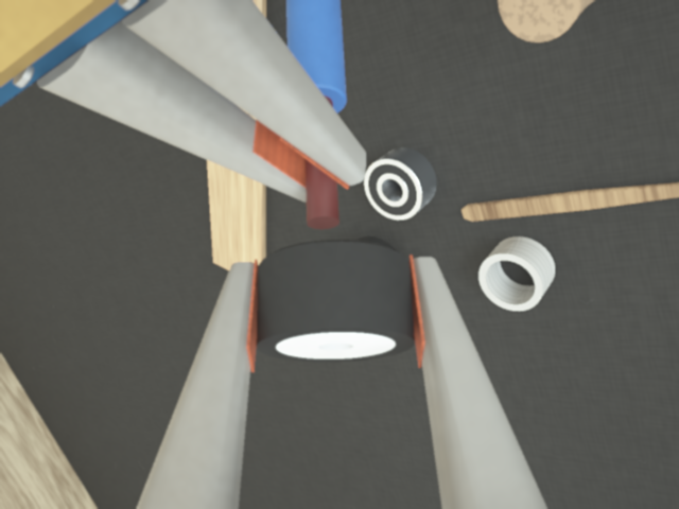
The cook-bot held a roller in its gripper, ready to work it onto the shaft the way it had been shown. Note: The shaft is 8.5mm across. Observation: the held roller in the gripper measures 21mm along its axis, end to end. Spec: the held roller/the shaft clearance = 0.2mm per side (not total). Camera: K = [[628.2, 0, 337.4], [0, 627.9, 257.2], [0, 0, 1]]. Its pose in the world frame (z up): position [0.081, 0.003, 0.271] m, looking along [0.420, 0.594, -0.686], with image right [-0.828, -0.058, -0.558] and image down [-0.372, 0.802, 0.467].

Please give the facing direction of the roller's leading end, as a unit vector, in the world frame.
[0.52, -0.54, -0.66]
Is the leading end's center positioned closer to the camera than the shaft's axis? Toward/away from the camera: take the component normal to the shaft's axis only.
no
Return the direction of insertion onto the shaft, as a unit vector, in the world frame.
[0.53, -0.54, -0.65]
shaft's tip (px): (323, 223)
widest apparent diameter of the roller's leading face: 151 px
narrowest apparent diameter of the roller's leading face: 50 px
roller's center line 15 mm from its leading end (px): (335, 322)
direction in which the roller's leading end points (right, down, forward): [-0.03, -0.94, 0.35]
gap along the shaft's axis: 11.3 mm
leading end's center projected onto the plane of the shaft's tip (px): (331, 226)
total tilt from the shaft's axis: 1°
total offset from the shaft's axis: 3.5 mm
